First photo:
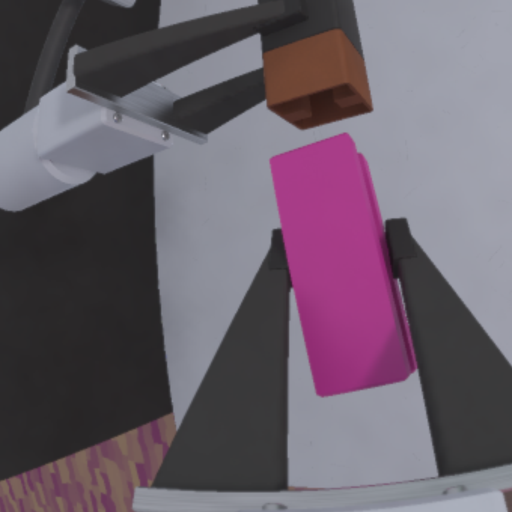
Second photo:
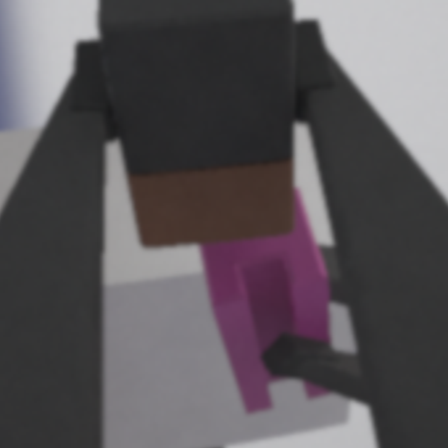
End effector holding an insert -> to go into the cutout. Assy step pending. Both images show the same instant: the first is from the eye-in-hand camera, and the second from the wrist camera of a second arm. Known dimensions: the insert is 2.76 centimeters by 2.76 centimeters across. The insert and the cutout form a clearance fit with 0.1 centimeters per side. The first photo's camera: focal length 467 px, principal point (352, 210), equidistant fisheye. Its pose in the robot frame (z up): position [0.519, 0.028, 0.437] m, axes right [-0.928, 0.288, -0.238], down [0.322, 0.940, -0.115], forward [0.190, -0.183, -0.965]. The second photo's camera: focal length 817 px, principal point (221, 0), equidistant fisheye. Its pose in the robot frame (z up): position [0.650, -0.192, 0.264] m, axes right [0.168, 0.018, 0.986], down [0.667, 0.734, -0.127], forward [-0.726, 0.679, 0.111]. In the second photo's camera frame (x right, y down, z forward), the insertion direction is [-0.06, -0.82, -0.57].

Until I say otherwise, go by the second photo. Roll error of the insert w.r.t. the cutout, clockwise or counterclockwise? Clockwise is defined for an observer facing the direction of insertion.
clockwise

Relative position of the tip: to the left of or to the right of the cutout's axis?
right

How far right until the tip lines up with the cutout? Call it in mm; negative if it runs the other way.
-9.2
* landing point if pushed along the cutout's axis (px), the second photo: (253, 181)
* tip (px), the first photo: (320, 157)
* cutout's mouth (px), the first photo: (322, 108)
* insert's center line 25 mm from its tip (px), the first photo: (335, 225)

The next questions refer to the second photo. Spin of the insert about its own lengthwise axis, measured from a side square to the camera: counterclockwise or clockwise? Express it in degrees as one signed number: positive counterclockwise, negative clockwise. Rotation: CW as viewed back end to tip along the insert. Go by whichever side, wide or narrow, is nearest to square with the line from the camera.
-3
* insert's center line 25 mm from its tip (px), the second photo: (266, 290)

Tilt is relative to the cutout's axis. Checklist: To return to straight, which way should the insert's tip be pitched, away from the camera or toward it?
The tip should be pitched 6° away from the camera.

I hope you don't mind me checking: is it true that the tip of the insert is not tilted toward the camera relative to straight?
No
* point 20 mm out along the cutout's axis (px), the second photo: (217, 241)
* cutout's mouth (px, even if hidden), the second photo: (211, 185)
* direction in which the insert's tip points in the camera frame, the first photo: [-0.22, -0.93, 0.28]
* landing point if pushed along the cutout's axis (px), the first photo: (312, 100)

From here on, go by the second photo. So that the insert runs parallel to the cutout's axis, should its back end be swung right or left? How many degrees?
5° left
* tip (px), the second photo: (256, 242)
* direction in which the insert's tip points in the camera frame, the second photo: [-0.13, -0.74, -0.66]
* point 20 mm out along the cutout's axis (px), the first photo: (329, 158)

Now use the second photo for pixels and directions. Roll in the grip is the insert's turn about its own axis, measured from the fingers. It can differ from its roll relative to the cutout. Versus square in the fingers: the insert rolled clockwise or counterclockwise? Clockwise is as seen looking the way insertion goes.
counterclockwise
